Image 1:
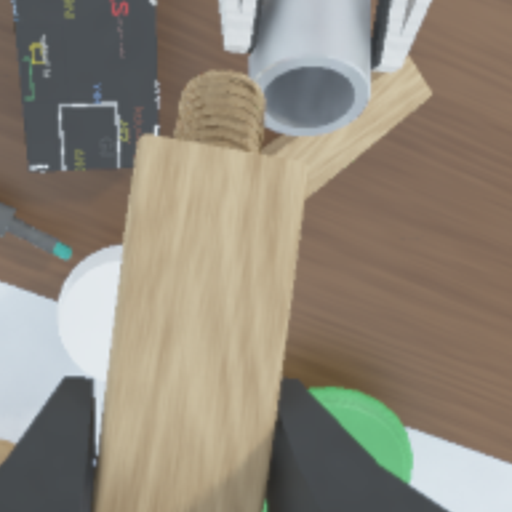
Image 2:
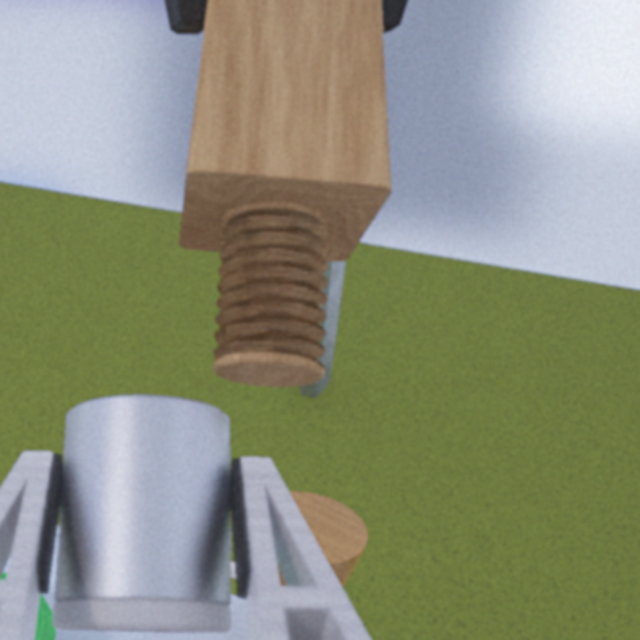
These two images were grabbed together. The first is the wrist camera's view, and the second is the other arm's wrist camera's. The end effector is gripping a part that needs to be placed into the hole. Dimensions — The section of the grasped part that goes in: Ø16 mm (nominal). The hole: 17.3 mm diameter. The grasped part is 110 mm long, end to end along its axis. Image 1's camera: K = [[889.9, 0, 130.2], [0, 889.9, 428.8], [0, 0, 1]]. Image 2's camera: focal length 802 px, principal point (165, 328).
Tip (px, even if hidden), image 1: (223, 101)
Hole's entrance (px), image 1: (308, 98)
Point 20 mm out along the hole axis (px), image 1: (305, 189)
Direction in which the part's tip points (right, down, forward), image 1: [0.14, -0.90, 0.41]
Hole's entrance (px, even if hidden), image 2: (148, 418)
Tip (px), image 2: (267, 374)
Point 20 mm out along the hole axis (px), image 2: (151, 289)
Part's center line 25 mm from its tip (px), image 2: (275, 211)
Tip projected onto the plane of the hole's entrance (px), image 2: (268, 415)
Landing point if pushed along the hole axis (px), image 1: (225, 75)
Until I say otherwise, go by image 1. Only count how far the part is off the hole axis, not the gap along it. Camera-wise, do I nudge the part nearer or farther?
farther
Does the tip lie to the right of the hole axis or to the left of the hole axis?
Left
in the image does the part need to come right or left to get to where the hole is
right
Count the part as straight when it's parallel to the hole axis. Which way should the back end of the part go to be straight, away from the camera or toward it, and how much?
Away from the camera, 6 degrees.
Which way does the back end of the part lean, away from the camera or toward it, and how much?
Toward the camera, 6 degrees.
